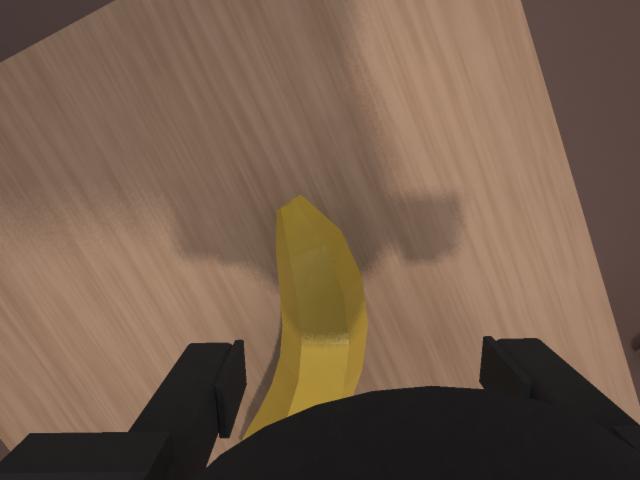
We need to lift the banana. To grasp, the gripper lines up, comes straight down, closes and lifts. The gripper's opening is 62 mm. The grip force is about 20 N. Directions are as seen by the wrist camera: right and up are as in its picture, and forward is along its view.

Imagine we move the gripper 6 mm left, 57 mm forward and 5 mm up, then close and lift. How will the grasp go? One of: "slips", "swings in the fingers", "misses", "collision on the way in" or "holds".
holds

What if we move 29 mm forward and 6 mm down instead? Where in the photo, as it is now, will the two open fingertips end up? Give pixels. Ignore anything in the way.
(262, 351) and (443, 349)

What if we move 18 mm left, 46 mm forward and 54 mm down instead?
(222, 461) and (381, 459)

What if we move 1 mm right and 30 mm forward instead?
(266, 333) and (445, 330)

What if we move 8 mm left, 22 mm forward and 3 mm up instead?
(236, 329) and (427, 326)

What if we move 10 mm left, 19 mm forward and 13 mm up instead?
(226, 300) and (422, 297)

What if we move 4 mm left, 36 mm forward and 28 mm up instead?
(253, 253) and (425, 250)
